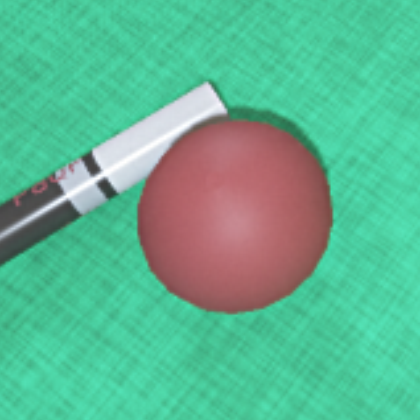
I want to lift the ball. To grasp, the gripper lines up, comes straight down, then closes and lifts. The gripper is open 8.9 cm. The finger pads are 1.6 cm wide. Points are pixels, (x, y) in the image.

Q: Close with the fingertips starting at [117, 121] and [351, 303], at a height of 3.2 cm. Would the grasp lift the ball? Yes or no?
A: Yes
